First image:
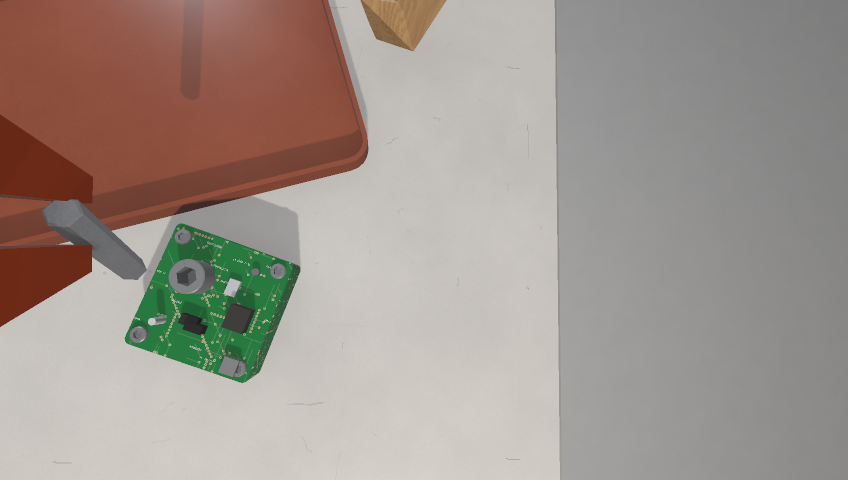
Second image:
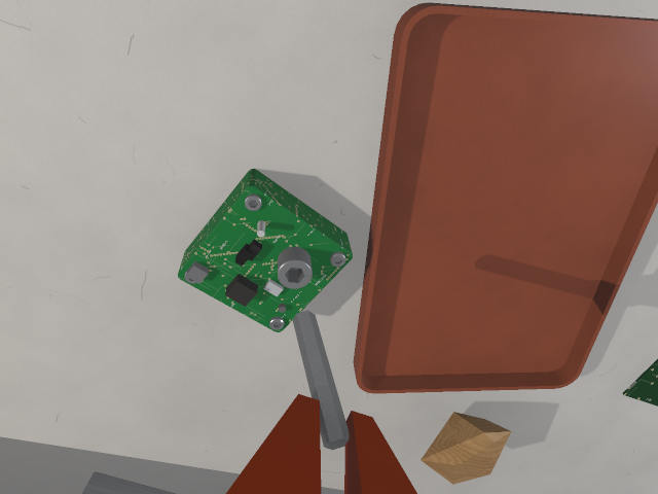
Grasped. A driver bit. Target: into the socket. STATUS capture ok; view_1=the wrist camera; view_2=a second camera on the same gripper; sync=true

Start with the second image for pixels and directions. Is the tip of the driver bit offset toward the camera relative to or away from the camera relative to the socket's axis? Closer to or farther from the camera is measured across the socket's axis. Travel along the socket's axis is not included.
Toward

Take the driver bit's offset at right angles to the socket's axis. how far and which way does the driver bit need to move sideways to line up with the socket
2 mm left

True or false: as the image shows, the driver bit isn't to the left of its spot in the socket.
True

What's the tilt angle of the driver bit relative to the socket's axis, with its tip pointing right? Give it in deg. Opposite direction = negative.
-9

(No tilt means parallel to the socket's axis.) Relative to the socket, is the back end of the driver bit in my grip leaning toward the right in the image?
Yes

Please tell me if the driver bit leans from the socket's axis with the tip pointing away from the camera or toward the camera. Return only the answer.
Toward

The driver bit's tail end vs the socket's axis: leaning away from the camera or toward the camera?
Away

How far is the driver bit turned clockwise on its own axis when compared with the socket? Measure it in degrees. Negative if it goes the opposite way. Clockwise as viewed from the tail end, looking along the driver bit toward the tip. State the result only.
-19
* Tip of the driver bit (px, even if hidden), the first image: (133, 269)
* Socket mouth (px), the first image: (186, 276)
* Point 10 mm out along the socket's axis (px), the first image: (174, 275)
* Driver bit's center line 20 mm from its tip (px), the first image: (109, 249)
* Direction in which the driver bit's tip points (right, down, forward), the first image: [-0.28, 0.35, 0.90]
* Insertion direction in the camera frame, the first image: [-0.10, 0.12, 0.99]
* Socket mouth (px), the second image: (294, 275)
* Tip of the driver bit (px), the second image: (303, 316)
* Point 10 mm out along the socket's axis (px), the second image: (295, 289)
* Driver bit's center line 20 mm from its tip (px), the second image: (316, 365)
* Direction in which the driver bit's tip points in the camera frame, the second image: [-0.25, -0.70, 0.67]
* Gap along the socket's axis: 31 mm
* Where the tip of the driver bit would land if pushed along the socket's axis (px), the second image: (300, 269)
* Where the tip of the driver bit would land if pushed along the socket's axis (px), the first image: (177, 273)

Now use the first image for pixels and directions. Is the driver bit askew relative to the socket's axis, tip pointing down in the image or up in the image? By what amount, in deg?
15 degrees down

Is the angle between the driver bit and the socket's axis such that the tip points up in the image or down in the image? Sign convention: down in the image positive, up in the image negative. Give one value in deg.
15
